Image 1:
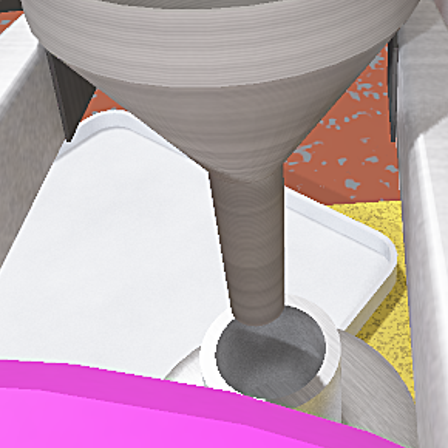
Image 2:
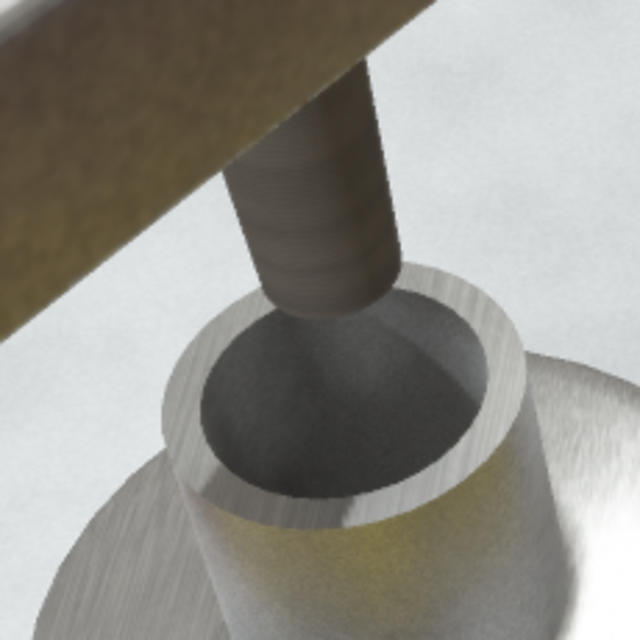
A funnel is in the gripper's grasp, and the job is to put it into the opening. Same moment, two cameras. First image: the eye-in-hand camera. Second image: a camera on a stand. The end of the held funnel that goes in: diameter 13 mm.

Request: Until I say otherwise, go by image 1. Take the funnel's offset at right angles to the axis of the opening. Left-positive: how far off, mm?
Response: 1.7 mm
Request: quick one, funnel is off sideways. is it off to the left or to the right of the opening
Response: to the left
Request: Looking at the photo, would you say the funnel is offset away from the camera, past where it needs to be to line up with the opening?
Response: Yes
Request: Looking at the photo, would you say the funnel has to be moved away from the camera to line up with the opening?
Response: No
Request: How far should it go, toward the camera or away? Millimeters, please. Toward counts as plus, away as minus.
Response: +2.7 mm
